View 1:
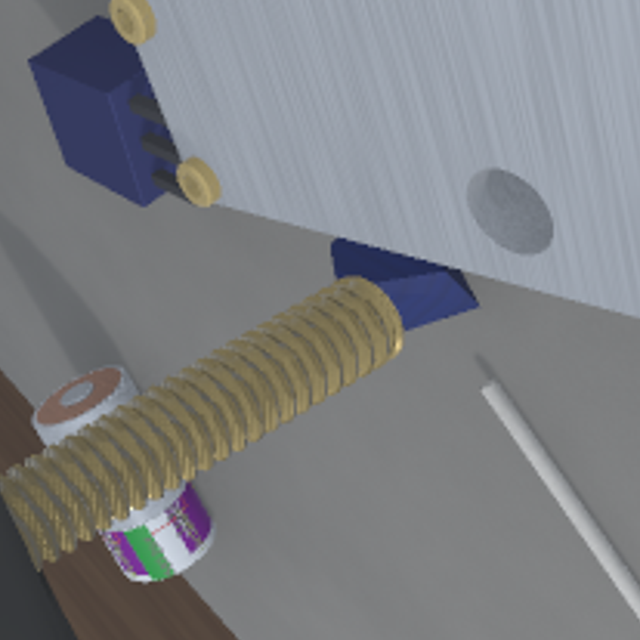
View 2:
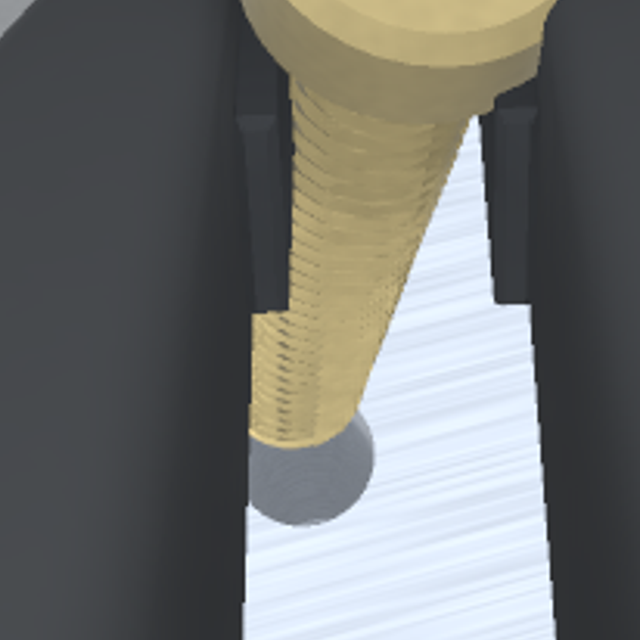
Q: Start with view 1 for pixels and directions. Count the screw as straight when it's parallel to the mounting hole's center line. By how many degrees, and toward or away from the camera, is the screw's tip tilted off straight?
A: 6 degrees, away from the camera.

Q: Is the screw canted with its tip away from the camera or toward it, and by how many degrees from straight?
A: Tip away from the camera, 6°

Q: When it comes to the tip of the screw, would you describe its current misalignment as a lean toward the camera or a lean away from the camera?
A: Away

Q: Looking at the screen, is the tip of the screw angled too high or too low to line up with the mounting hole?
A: Too low

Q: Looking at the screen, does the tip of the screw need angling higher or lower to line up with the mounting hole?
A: Higher

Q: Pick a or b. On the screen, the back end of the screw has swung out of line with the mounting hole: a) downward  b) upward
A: b
